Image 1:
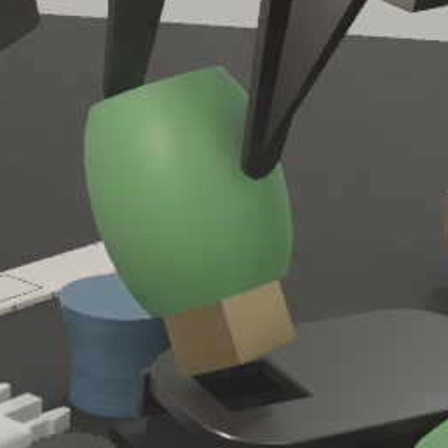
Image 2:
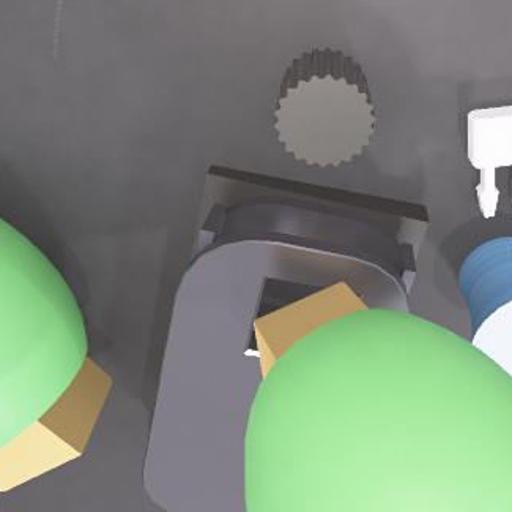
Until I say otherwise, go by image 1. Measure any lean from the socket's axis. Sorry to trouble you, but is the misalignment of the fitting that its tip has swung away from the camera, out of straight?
No

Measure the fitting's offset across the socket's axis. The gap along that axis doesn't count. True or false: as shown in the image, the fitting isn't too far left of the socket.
False

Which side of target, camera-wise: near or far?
Near.

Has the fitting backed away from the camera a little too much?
No

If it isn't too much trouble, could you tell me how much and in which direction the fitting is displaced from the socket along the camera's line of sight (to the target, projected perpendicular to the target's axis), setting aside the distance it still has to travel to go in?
1.7 mm toward the camera

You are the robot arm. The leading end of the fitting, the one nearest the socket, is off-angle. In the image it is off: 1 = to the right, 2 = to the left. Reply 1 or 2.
1
